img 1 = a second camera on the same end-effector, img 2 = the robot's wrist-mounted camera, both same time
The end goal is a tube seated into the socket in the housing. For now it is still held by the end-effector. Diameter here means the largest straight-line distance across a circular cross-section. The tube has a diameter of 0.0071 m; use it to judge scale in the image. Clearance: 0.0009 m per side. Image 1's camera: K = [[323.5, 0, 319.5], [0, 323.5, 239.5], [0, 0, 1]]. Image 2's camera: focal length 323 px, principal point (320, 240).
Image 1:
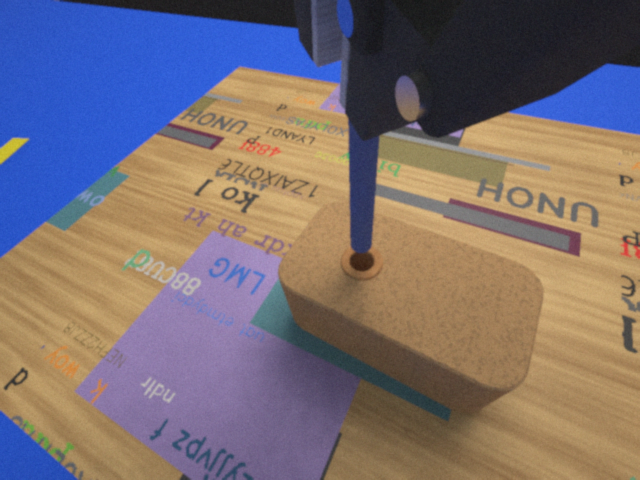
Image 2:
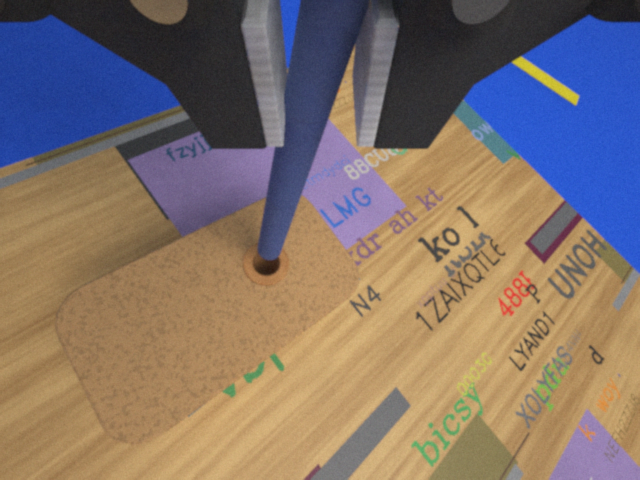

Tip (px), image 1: (361, 244)
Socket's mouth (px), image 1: (361, 260)
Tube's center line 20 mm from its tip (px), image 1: (362, 203)
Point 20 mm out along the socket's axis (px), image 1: (362, 224)
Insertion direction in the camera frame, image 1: [0.09, 0.60, 0.80]
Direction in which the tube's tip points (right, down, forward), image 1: [0.09, 0.60, 0.80]
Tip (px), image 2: (269, 248)
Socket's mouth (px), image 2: (266, 262)
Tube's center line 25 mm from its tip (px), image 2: (280, 208)
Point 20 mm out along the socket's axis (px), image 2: (273, 237)
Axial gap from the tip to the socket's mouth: 10 mm
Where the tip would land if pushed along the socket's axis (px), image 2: (266, 260)
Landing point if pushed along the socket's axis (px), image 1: (360, 261)
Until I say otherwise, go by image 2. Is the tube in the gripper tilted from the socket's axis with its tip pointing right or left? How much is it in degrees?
0 degrees
